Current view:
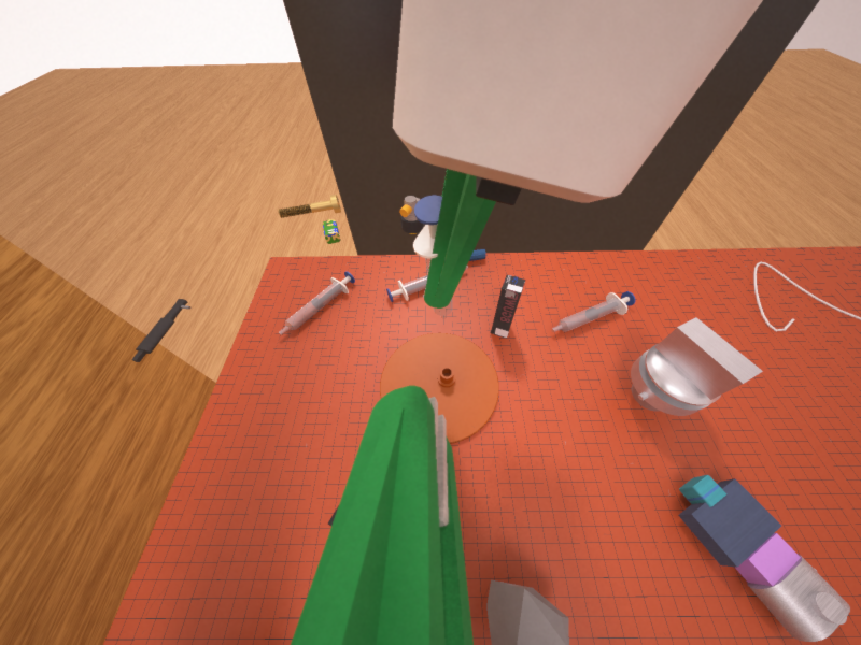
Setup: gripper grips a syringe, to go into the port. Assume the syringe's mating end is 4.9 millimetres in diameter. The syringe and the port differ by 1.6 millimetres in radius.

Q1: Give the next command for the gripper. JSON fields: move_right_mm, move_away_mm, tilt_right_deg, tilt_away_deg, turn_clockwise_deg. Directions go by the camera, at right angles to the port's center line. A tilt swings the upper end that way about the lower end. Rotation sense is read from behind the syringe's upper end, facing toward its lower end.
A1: {"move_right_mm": 3.4, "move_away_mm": -10.1, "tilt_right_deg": 3, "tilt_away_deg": 8, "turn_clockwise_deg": 0}

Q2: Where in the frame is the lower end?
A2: (443, 316)

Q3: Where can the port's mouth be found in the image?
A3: (446, 372)

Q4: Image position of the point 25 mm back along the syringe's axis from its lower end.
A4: (441, 297)

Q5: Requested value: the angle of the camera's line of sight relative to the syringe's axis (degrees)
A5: 28

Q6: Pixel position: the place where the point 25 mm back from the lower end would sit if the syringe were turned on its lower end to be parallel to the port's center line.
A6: (444, 292)

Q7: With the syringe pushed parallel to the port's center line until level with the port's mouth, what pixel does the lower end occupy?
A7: (443, 361)

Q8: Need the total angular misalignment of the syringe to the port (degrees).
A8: 9
